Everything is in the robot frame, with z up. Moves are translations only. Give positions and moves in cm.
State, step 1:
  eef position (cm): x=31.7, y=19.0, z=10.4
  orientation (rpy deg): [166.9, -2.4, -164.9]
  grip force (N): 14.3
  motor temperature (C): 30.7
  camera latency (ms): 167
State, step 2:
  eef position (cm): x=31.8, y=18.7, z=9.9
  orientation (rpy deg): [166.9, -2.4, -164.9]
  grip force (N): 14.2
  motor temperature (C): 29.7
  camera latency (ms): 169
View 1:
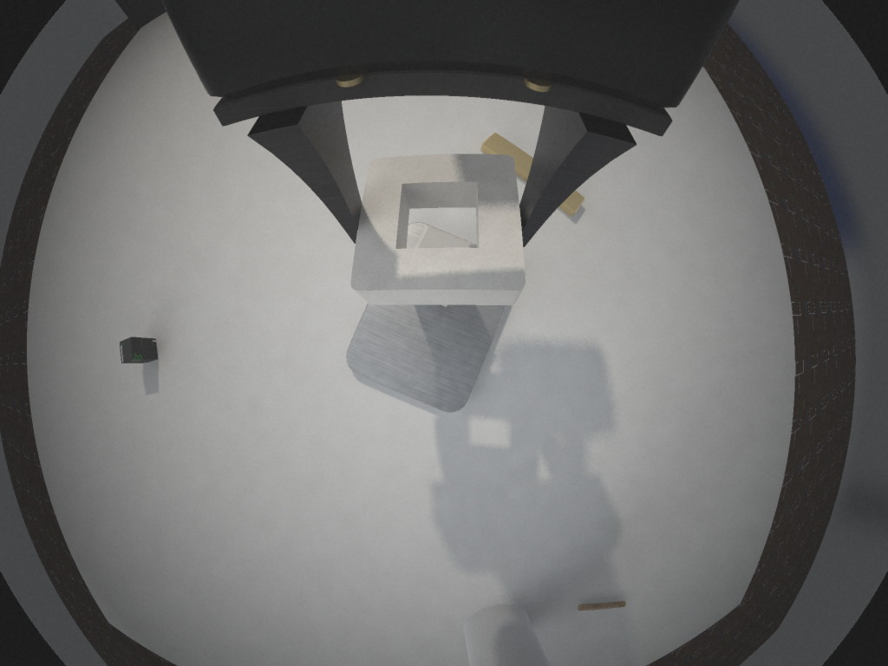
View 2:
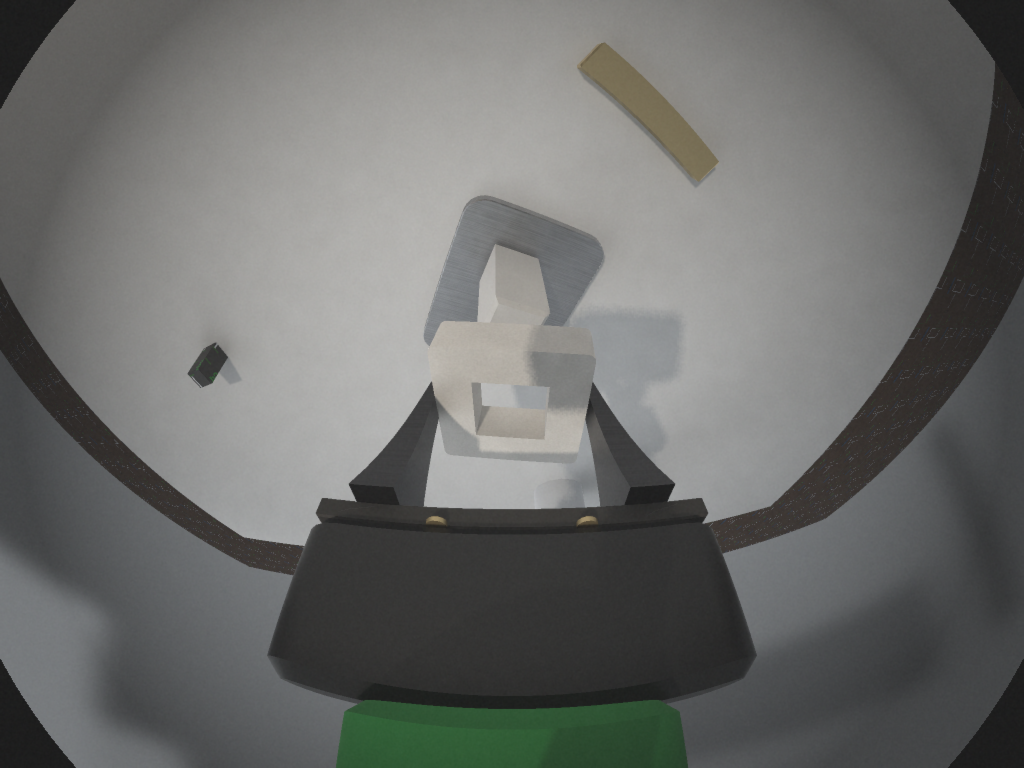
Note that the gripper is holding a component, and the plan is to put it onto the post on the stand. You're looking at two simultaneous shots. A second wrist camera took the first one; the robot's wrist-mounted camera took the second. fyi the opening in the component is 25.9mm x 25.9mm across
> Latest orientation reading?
[166.9, -2.4, -164.9]
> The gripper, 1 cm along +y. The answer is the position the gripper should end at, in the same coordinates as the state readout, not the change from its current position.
x=31.8, y=19.7, z=9.9
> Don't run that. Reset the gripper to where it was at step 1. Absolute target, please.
x=31.7, y=19.0, z=10.4
